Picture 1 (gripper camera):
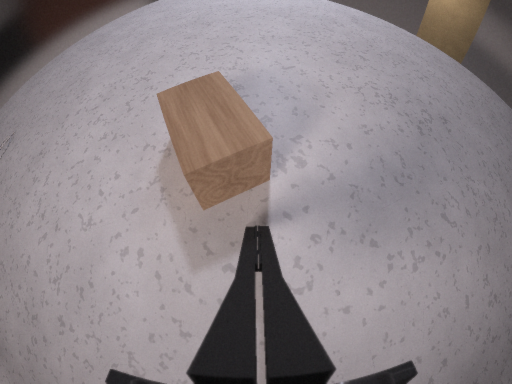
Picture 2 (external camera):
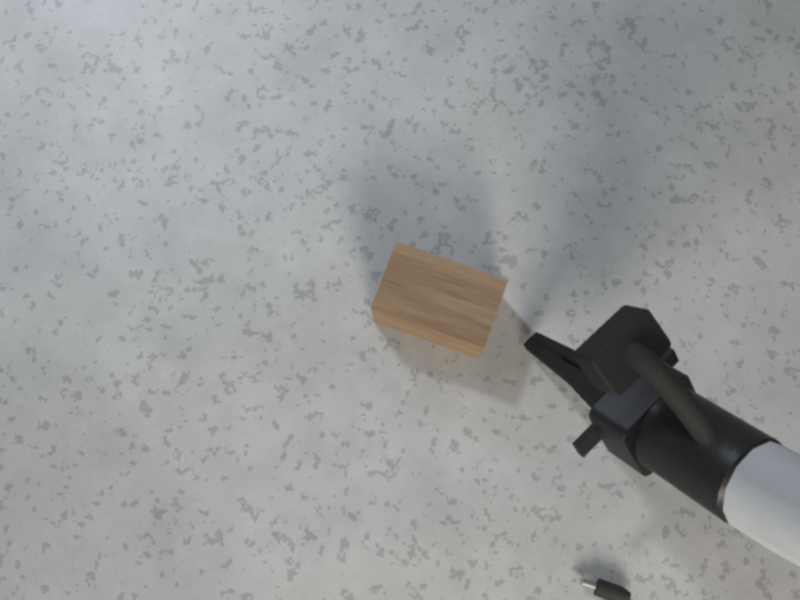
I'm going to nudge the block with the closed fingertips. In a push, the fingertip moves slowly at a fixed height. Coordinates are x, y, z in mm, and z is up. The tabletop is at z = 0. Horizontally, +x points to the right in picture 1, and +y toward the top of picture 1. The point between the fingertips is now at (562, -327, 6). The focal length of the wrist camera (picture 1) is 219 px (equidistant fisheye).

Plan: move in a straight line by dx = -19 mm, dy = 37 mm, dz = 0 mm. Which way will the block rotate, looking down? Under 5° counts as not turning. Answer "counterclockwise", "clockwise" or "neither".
neither
